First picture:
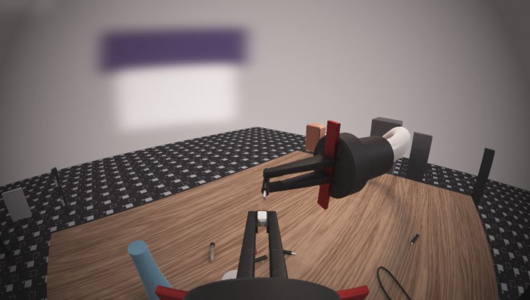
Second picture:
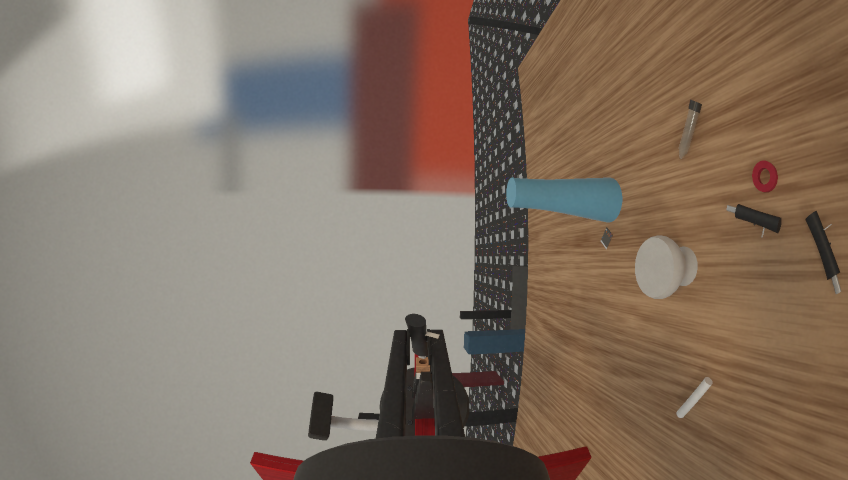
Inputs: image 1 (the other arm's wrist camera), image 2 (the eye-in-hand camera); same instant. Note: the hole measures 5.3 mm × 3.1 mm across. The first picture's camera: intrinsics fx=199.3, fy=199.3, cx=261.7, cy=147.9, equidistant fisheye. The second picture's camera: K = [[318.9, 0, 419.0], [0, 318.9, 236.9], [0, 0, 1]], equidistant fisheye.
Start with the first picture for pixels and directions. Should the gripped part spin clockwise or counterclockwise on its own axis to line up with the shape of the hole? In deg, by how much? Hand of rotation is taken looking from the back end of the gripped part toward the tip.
Hard to tell from this view: somewhere between 11 degrees counterclockwise and 48 degrees counterclockwise. I'd look again from closer, or from another side.

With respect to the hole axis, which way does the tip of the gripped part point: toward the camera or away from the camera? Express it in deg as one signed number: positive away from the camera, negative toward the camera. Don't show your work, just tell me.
+4

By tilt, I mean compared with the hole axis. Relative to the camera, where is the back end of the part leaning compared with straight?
Toward the camera

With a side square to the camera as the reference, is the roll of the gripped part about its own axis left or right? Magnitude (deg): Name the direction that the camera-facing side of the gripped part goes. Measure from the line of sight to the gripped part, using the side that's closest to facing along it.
Unclear from this view: somewhere between 66 degrees left and 9 degrees left. A closer look or another angle would help.

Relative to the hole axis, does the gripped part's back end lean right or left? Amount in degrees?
right, 4 degrees

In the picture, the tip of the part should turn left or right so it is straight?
right

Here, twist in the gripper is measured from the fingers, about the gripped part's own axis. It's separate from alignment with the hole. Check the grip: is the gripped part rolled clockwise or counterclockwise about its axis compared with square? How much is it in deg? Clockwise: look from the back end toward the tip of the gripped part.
Hard to tell from this view: somewhere between 48 degrees clockwise and 11 degrees clockwise. I'd look again from closer, or from another side.
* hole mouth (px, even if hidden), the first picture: (262, 206)
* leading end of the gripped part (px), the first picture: (264, 198)
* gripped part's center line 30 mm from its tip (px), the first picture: (266, 181)
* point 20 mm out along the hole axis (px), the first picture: (262, 194)
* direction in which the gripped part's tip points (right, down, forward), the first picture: [-0.08, 0.40, -0.91]
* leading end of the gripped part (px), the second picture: (422, 356)
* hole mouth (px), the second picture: (423, 361)
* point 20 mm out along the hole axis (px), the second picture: (423, 347)
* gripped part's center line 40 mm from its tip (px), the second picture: (417, 328)
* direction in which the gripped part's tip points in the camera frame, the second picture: [0.07, 0.67, 0.73]
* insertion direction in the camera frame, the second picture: [0.01, 0.73, 0.68]
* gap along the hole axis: 12.1 mm
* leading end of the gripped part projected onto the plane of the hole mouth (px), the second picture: (422, 364)
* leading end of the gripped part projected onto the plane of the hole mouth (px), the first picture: (264, 206)
